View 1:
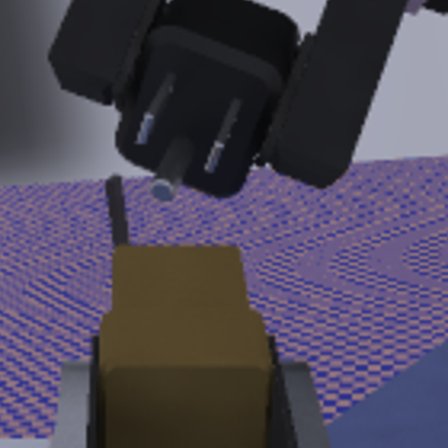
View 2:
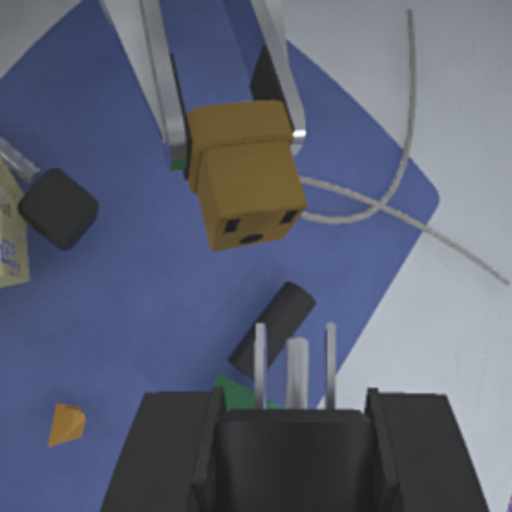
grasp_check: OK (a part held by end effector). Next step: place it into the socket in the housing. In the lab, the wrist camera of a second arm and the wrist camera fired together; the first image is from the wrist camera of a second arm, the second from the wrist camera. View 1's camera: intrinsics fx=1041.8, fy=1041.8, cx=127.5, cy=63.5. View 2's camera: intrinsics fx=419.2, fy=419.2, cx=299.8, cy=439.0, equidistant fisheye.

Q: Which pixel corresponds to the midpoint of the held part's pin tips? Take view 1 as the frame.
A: [170, 167]

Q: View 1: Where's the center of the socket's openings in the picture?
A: [175, 302]

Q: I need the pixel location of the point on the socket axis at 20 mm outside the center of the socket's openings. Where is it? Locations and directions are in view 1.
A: [170, 232]

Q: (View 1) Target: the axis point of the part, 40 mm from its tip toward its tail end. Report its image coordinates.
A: [220, 63]

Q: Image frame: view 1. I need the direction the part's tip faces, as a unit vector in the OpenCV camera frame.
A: [-0.29, 0.45, -0.84]

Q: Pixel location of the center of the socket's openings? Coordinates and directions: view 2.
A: [256, 230]

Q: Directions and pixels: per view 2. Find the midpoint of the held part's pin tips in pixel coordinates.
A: [296, 332]

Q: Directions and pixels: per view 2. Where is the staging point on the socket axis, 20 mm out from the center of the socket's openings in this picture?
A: [277, 312]

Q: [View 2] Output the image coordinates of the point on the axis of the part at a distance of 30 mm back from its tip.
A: [295, 484]

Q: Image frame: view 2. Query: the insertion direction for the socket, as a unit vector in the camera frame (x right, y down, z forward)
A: [-0.25, -0.95, -0.17]

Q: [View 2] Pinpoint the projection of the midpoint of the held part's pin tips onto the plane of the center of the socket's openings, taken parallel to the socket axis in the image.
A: [264, 213]

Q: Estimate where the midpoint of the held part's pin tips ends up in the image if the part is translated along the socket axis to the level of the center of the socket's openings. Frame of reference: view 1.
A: [177, 251]

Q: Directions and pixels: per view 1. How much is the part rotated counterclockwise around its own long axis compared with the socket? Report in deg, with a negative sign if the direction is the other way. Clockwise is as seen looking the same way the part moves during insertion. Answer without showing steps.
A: 16

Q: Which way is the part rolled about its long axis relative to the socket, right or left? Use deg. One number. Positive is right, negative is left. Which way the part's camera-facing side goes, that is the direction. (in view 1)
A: 16

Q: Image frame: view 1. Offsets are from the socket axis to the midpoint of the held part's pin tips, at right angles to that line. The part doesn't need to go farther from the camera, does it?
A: Yes, it does.

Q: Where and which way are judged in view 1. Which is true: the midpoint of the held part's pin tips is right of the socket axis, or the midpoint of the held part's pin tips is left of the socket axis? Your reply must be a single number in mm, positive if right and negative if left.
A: 0.8

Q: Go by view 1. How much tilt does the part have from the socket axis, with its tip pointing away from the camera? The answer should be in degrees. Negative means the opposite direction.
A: 4

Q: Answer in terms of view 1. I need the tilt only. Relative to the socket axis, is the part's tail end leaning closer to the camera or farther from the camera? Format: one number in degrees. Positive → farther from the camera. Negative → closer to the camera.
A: -4

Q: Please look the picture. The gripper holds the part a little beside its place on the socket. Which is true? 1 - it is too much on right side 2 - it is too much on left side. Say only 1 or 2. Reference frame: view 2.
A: 1
